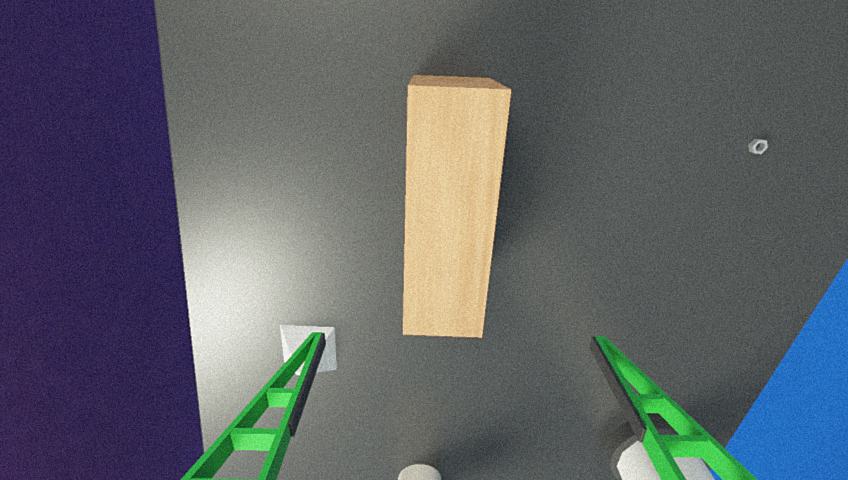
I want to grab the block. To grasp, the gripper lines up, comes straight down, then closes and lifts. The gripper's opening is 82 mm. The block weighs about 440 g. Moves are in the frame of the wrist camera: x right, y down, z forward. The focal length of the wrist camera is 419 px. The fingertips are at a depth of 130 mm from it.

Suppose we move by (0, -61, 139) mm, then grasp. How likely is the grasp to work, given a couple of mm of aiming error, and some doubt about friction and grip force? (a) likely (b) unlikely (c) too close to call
a

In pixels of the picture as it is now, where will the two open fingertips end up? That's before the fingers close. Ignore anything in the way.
(376, 192) and (504, 194)

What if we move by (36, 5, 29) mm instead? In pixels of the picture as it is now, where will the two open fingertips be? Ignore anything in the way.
(437, 332) and (653, 335)

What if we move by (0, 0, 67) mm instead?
(359, 304) and (533, 307)

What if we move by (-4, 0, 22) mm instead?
(330, 323) and (556, 327)

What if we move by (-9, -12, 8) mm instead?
(302, 297) and (552, 300)

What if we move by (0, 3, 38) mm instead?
(347, 324) and (552, 327)

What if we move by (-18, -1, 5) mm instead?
(274, 330) and (528, 334)

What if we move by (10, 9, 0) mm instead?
(357, 366) and (621, 370)

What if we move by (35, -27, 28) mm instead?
(436, 248) and (654, 251)
